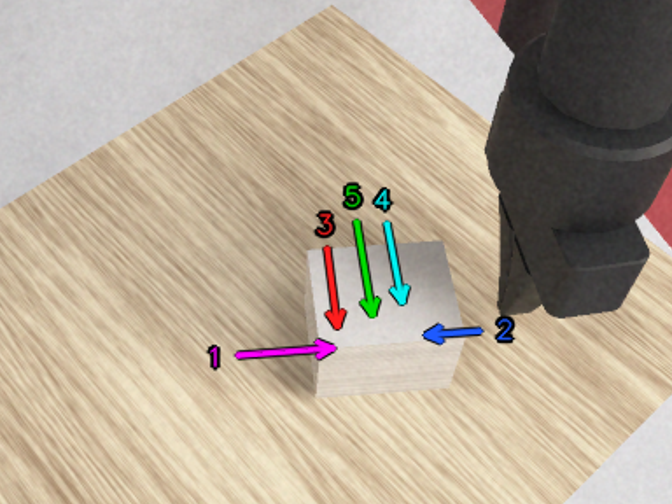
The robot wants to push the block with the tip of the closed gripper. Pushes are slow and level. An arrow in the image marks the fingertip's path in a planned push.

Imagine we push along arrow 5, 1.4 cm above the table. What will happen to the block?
It slides along with almost no turn.
